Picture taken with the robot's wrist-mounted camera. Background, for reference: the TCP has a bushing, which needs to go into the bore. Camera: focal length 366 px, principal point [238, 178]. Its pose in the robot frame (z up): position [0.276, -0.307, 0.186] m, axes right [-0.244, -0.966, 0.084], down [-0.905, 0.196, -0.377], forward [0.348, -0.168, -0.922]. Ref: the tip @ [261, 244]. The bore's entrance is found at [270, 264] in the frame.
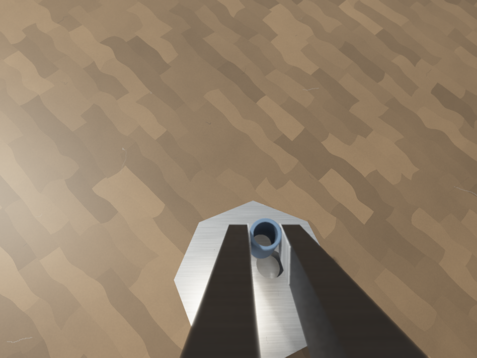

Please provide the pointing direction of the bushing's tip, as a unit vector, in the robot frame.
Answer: [0.05, -0.10, -0.99]
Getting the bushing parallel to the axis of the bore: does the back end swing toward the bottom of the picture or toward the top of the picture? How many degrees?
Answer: up, 4°
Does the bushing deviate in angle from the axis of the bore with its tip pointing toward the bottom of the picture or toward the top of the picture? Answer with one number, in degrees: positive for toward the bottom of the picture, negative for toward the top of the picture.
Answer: -4
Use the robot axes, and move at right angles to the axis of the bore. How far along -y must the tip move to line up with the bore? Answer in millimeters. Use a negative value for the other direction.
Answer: 2.1
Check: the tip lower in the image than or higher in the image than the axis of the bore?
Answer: higher
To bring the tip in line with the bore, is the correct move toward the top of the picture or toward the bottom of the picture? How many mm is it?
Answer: down, 7.6 mm
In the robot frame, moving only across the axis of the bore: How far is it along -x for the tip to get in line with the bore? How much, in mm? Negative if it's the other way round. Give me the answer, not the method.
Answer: 8.4
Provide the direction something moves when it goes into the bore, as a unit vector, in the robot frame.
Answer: [0.00, 0.00, -1.00]
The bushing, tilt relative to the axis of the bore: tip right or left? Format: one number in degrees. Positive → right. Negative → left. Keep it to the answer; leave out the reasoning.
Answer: 5
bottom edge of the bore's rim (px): [271, 278]
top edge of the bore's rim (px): [270, 249]
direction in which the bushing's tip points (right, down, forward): [0.00, 0.31, 0.95]
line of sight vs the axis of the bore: 13°
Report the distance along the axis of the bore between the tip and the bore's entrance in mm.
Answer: Unclear when looking along the axis: roughly 0 to 10 mm. A side view would help.
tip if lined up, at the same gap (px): [271, 263]
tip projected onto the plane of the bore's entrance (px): [260, 245]
